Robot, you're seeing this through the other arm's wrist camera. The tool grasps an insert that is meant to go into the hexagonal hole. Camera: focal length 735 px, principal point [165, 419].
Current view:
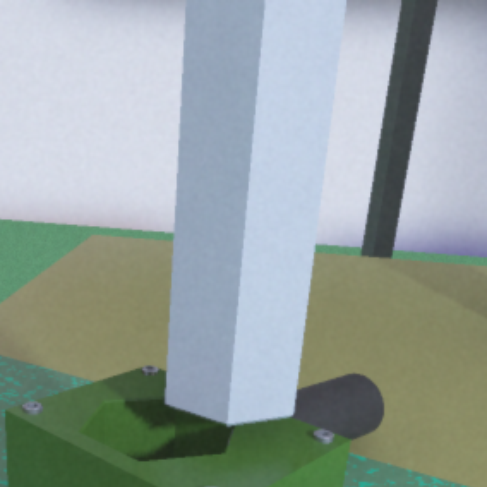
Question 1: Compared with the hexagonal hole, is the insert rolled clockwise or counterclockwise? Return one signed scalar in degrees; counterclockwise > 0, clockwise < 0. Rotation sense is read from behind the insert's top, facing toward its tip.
6
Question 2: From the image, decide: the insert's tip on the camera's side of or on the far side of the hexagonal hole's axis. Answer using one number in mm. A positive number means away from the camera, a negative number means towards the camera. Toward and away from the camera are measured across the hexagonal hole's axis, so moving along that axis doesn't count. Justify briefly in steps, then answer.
Tip at [229, 399], hexagonal hole at [160, 425]
Gap along the axis ≈ 6.5 mm
Pushed straight in, it lands at [227, 421]
Its miss has a component of 9.1 px away from the camera
Scale that way ≈ 1.47 px/mm
Offset = 9.1 / 1.47 = 6.2 mm
Answer: 6.2
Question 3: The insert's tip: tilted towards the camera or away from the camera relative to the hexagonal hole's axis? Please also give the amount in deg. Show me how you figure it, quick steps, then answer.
If it were straight, the insert would be seen about 68° from end-on
It's seen about 68° from end-on
Its top leans 68 - 68 = 0°
Answer: 0°
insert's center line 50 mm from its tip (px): [246, 215]
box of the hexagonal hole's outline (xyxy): [83, 396, 234, 459]
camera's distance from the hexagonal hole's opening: 20.2 cm
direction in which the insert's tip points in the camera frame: [-0.05, 0.91, 0.40]
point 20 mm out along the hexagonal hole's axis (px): [164, 356]
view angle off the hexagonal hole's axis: 66°
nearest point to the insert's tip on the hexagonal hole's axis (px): [161, 403]
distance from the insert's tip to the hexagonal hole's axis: 19.5 mm
